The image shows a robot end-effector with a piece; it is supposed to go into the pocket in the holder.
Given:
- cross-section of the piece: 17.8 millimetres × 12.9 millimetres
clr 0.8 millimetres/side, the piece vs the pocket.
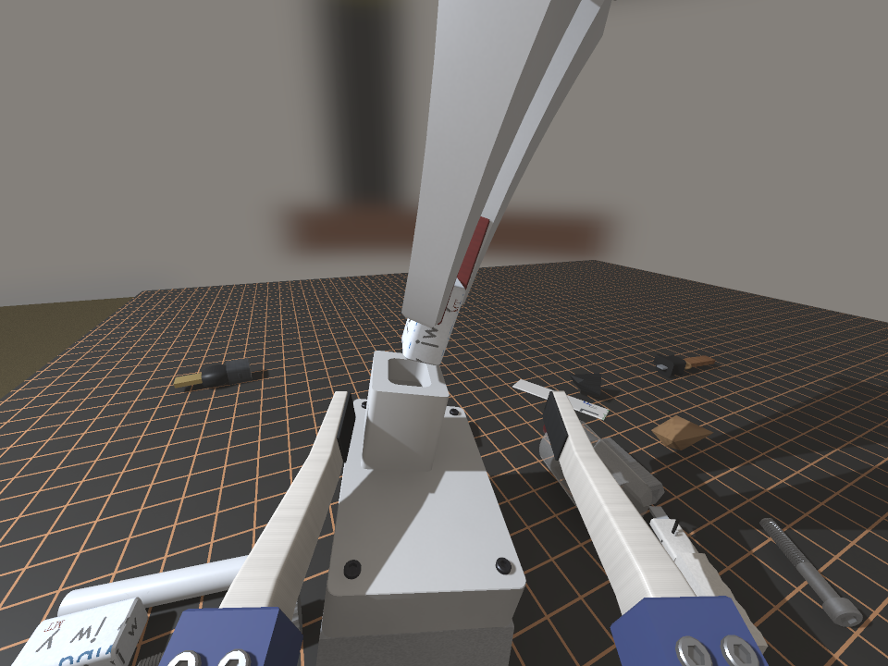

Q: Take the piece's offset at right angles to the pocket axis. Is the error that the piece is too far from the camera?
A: Yes
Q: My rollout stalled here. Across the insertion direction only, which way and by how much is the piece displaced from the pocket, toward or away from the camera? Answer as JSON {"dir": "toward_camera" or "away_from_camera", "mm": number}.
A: {"dir": "away_from_camera", "mm": 2}
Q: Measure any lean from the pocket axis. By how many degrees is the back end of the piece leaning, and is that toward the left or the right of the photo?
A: 6°, toward the right.
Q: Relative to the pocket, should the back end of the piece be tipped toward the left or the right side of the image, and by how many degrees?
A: Toward the left side, 6 degrees
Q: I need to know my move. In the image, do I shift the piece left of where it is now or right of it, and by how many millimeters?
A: Left of it, 3 mm
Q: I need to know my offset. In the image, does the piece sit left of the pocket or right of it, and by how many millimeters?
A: Right of it, 3 mm
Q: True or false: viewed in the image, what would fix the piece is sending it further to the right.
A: False
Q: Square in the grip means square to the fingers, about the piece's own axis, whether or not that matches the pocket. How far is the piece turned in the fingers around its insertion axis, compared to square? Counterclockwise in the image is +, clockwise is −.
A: 26°
